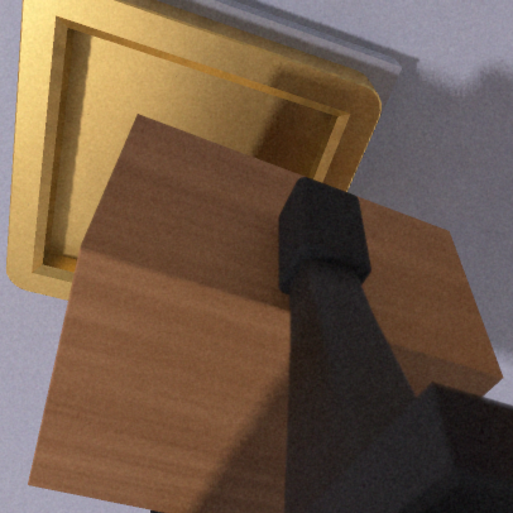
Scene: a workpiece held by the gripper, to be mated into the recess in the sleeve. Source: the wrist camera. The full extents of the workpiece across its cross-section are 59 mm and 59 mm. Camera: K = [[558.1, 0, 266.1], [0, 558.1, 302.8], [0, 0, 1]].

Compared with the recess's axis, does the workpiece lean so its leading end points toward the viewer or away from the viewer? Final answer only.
toward
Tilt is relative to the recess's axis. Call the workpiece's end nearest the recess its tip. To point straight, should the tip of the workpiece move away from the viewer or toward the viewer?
away
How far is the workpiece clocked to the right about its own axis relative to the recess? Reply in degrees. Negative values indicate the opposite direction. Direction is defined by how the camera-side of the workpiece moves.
+4
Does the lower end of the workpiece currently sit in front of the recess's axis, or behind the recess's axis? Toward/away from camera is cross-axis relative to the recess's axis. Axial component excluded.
behind
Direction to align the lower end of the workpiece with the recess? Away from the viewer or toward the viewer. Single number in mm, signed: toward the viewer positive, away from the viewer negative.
+3.4
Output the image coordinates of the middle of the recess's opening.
(177, 200)
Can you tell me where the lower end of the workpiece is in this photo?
(245, 292)
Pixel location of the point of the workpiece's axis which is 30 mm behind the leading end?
(236, 411)
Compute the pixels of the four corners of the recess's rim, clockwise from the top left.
(64, 29), (339, 119), (258, 322), (40, 268)
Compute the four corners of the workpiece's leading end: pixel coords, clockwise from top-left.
(137, 112), (449, 230), (313, 405), (78, 342)
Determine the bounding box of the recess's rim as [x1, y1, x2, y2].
[40, 29, 339, 322]
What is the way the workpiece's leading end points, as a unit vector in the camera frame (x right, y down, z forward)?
[0.02, -0.68, 0.73]
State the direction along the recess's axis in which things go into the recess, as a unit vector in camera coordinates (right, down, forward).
[-0.01, -0.58, 0.81]
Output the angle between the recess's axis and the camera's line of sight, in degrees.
26°
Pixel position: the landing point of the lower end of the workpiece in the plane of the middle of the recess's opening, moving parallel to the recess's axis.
(247, 223)
